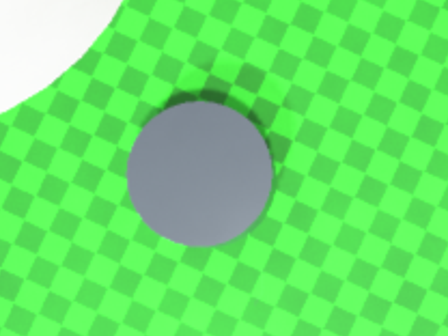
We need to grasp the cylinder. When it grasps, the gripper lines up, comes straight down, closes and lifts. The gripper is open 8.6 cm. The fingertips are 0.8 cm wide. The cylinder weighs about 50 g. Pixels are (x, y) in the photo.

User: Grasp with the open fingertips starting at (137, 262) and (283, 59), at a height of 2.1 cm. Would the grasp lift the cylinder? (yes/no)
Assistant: yes
